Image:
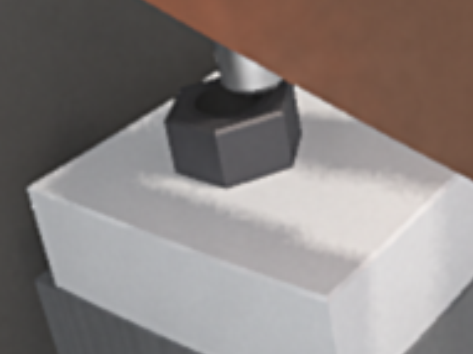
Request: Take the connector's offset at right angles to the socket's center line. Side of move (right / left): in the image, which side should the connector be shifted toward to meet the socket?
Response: Left

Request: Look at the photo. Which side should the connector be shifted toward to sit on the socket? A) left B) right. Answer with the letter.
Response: A

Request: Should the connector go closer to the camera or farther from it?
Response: Farther
